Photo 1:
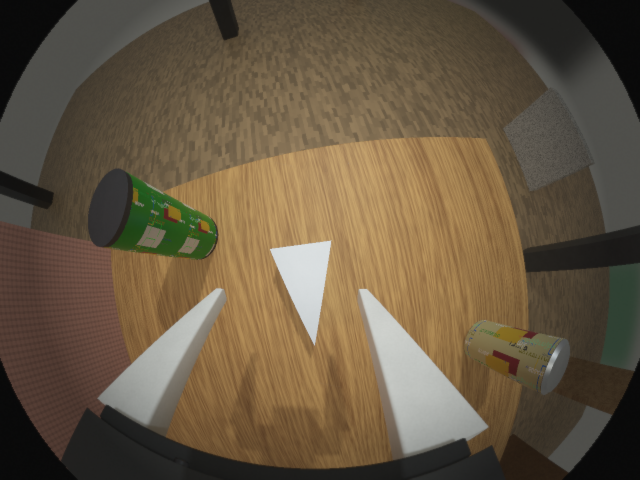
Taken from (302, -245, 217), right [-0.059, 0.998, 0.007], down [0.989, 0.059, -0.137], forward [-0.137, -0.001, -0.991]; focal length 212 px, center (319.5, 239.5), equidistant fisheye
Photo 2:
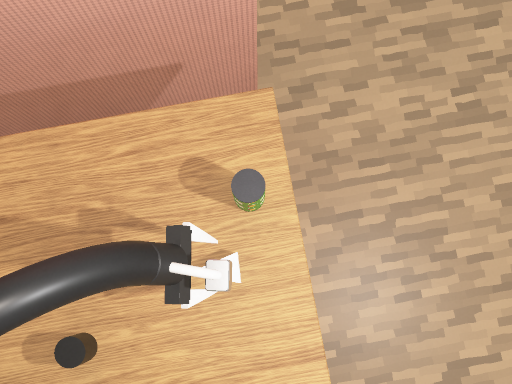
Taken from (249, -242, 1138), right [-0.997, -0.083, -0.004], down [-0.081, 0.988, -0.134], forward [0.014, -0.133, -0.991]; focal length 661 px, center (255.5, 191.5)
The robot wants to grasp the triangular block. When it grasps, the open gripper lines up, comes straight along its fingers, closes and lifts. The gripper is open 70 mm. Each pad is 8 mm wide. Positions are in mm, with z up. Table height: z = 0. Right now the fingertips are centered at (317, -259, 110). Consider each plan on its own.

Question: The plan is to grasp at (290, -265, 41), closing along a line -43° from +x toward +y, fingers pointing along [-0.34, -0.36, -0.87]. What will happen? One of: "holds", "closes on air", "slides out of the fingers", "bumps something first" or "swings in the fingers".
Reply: slides out of the fingers

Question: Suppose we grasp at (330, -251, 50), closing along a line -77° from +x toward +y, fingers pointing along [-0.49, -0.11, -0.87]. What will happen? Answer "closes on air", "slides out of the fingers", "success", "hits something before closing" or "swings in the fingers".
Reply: closes on air

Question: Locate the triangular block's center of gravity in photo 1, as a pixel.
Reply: (306, 278)

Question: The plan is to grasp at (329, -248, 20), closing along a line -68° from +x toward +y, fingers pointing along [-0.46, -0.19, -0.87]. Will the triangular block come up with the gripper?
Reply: Yes

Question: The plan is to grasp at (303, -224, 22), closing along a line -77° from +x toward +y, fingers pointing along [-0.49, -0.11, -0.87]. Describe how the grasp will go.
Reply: A finger hits the triangular block on the way in.

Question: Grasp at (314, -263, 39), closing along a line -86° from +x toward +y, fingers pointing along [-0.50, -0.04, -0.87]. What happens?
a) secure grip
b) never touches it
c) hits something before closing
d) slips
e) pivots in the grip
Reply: a

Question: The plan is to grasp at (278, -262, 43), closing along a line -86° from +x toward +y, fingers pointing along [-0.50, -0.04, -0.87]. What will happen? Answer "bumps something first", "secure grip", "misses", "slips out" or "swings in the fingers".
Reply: slips out

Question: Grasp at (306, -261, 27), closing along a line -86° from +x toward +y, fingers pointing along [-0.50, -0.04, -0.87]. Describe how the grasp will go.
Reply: It's held firmly, and lifts cleanly.

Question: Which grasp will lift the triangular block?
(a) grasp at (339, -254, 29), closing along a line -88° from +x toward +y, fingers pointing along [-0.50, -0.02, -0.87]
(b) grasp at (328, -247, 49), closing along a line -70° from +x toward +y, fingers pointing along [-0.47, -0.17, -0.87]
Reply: (a)

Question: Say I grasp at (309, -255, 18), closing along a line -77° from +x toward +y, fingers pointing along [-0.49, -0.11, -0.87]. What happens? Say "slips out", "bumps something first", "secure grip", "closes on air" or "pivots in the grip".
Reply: secure grip

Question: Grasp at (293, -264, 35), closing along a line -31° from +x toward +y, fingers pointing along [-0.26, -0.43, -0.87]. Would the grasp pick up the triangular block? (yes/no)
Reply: no

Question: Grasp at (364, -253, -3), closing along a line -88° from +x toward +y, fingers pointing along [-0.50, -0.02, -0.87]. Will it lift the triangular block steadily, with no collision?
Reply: No.

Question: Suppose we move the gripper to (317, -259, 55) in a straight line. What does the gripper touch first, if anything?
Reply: Nothing

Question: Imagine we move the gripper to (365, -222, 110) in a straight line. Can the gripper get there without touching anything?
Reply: Yes.
